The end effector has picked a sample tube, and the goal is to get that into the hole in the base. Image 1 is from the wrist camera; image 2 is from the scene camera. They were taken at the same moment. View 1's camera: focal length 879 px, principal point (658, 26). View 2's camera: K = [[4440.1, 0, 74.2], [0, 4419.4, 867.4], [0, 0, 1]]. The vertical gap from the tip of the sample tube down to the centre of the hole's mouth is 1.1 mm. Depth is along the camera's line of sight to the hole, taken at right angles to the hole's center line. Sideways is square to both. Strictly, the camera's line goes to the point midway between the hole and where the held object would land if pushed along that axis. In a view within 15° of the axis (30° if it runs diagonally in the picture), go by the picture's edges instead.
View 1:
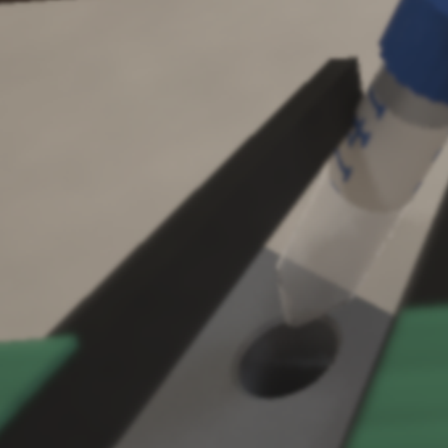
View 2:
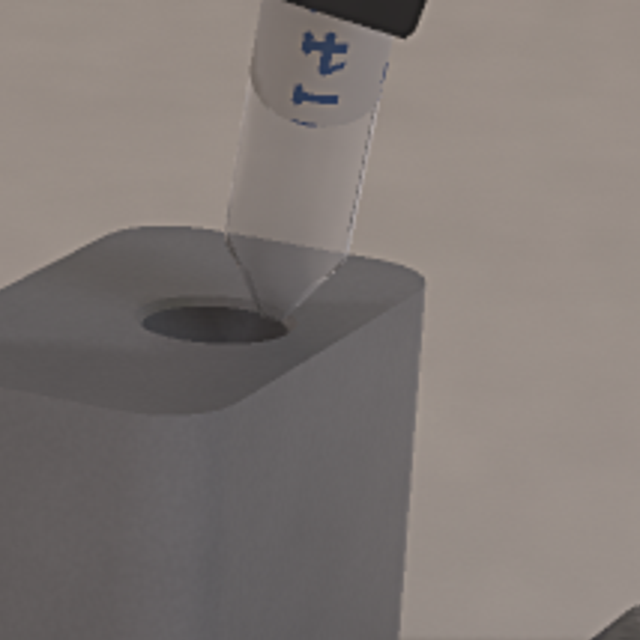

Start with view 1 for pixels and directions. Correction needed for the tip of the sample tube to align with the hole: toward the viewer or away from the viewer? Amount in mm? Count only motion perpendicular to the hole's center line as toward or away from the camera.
toward, 5.9 mm
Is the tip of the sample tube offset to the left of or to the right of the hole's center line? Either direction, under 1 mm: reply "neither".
right
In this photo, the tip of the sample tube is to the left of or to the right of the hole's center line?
right
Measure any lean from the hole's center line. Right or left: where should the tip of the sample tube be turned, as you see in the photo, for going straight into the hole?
right
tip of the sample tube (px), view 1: (295, 318)
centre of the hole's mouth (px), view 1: (287, 353)
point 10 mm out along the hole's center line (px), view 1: (271, 315)
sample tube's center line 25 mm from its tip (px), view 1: (343, 230)
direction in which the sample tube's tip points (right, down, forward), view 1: [-0.51, 0.74, 0.44]
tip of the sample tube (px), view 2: (273, 309)
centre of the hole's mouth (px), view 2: (215, 319)
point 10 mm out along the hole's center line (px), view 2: (220, 235)
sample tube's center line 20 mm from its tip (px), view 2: (295, 193)
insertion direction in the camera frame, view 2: [-0.04, 0.91, 0.41]
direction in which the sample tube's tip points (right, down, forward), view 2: [-0.08, 0.54, 0.84]
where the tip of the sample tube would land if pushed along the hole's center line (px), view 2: (272, 318)
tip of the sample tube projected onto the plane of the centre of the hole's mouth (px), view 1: (296, 322)
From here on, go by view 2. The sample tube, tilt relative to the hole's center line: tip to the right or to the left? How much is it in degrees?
left, 4°
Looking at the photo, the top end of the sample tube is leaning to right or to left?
right
